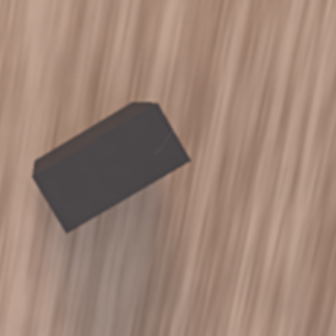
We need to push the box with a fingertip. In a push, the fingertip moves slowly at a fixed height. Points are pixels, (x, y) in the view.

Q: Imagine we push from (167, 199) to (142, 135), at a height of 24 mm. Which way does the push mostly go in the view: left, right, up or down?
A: up

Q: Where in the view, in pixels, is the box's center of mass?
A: (103, 160)

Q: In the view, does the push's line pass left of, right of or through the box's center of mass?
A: Right of it

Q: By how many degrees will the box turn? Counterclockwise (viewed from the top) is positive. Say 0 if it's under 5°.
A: 28
